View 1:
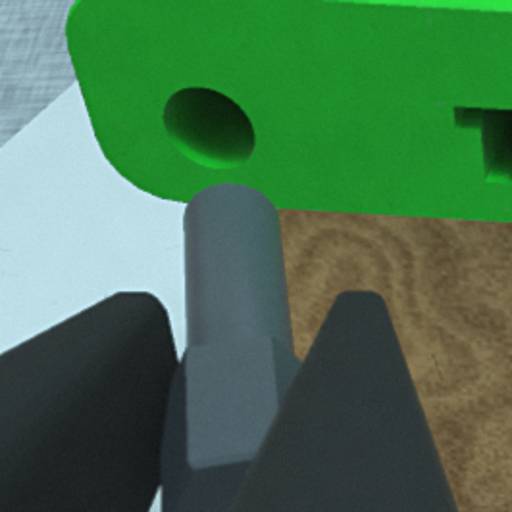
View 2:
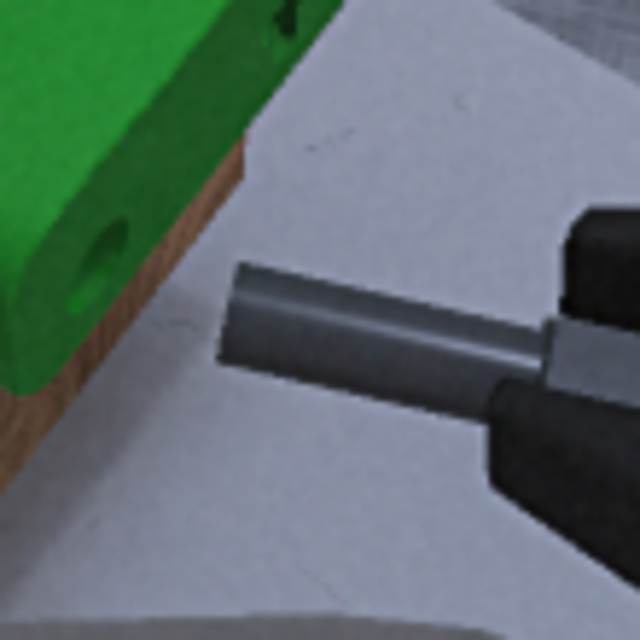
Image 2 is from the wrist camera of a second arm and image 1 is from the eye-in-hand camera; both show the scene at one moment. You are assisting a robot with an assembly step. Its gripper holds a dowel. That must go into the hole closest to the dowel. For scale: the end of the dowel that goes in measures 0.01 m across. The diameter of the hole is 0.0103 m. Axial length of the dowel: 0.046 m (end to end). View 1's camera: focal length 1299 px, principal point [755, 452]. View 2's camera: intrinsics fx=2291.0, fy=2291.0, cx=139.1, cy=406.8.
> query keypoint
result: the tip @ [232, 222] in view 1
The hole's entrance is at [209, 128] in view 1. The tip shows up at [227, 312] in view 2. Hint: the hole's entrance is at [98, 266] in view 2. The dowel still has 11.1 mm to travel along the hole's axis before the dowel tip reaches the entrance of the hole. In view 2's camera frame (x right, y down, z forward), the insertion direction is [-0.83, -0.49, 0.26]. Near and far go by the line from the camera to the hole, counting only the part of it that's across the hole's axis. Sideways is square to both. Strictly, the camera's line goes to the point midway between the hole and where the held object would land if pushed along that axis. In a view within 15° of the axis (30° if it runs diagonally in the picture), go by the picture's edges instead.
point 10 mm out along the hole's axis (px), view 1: [176, 171]
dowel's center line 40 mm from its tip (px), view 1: [249, 466]
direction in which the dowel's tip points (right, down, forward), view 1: [-0.31, -0.67, 0.67]
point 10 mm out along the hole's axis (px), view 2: [188, 318]
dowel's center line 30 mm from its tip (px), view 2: [539, 383]
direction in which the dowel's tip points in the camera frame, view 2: [-0.97, -0.23, 0.07]
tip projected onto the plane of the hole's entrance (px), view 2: [129, 256]
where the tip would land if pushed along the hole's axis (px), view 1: [264, 173]

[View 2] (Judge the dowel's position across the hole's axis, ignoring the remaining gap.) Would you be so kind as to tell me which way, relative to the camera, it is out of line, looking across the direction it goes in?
Away from the camera

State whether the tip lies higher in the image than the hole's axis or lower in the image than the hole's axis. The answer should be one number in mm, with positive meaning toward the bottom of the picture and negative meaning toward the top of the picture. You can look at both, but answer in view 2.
-2

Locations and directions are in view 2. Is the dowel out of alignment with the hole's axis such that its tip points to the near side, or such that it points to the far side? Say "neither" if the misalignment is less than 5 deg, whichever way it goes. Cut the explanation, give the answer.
near side

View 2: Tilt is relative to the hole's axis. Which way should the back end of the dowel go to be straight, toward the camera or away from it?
Toward the camera, by 12°.
